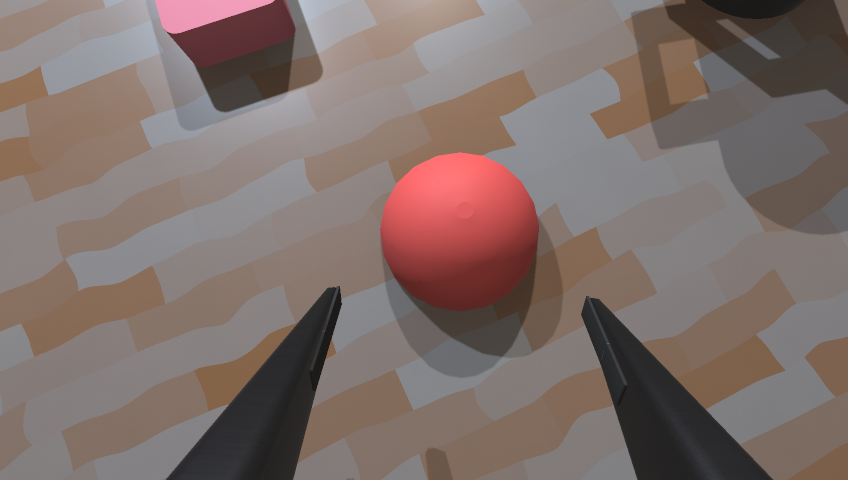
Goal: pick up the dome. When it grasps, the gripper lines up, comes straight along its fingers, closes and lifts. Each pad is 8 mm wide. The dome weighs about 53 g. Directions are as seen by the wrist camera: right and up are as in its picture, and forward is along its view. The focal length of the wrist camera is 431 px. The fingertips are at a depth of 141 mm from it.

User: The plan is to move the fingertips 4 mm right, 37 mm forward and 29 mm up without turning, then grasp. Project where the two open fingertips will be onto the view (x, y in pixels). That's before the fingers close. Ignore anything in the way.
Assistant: (367, 213) and (559, 220)

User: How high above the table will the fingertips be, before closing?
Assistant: 16 mm

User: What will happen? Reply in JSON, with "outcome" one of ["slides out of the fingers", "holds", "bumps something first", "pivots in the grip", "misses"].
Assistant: {"outcome": "holds"}
